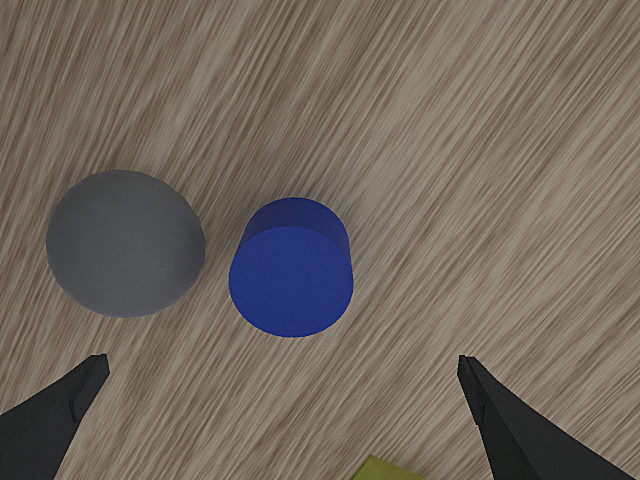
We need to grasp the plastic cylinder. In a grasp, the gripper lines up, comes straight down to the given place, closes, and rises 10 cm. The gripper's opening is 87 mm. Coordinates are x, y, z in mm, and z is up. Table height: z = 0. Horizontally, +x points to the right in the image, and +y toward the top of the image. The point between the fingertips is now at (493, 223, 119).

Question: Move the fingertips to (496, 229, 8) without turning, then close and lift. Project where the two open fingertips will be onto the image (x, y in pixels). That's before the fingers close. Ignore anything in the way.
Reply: (209, 200) and (406, 200)

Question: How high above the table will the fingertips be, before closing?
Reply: 8 mm

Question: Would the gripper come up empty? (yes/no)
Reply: yes

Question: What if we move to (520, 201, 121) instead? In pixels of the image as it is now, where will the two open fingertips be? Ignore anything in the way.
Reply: (221, 440) and (555, 442)

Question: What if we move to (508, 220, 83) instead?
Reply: (200, 303) and (476, 304)
